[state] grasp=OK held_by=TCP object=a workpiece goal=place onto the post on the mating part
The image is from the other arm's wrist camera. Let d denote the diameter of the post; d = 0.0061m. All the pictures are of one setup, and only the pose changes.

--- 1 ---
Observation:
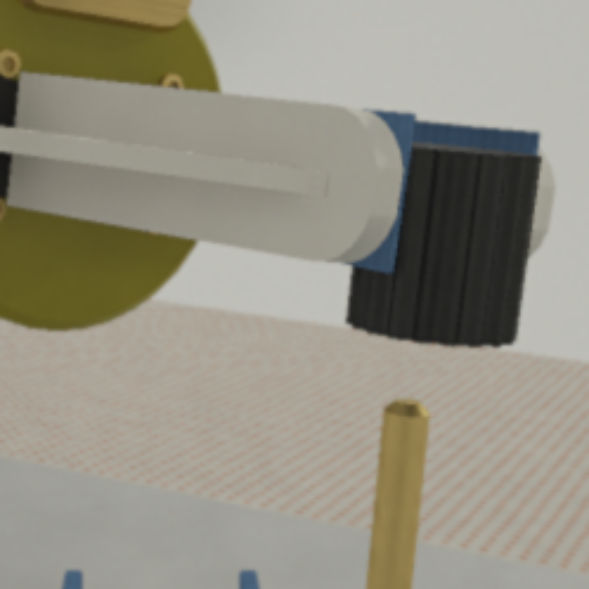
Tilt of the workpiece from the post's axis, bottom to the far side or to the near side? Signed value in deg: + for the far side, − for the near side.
-1

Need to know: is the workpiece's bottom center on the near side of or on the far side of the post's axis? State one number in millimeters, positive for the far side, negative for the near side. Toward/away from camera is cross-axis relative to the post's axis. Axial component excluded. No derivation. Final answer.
3.4
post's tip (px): (407, 401)
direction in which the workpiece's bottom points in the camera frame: [-0.08, 0.97, 0.21]

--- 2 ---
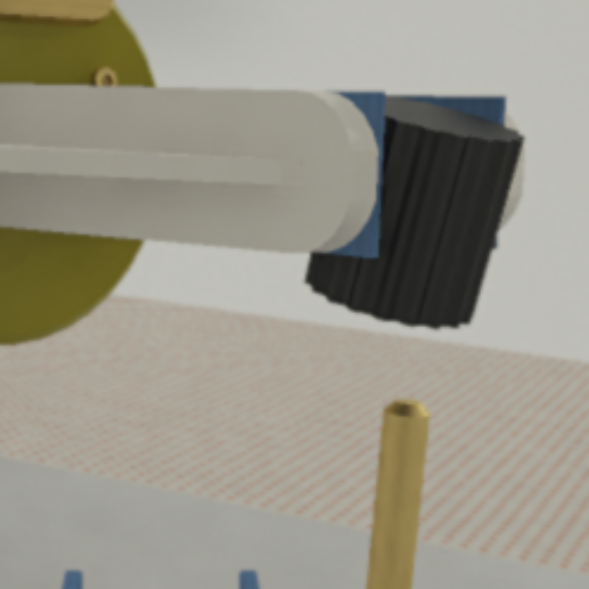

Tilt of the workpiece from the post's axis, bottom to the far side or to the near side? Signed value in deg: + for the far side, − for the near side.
6

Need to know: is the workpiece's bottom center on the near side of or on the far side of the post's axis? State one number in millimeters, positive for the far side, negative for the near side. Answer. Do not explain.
0.0
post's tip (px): (407, 401)
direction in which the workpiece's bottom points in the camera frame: [-0.19, 0.92, 0.35]

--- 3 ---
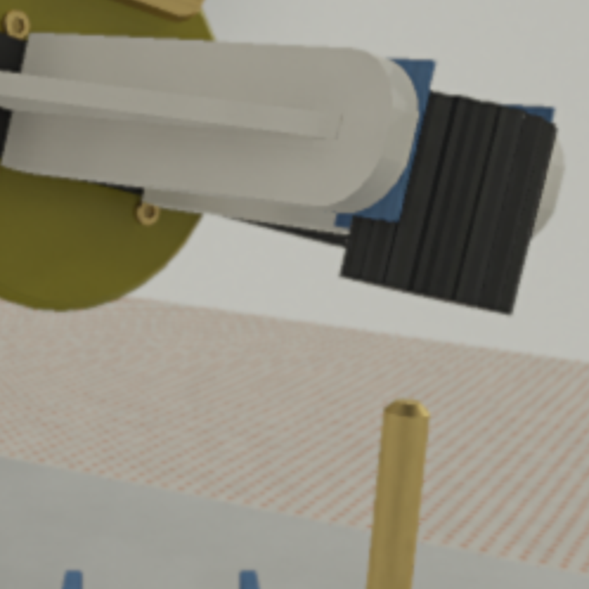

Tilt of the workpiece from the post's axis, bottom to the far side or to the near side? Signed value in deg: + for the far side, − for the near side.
-10

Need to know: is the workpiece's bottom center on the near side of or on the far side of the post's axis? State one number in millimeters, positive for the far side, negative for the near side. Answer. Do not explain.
-2.4
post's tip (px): (407, 401)
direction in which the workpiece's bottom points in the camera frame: [-0.22, 0.97, 0.08]
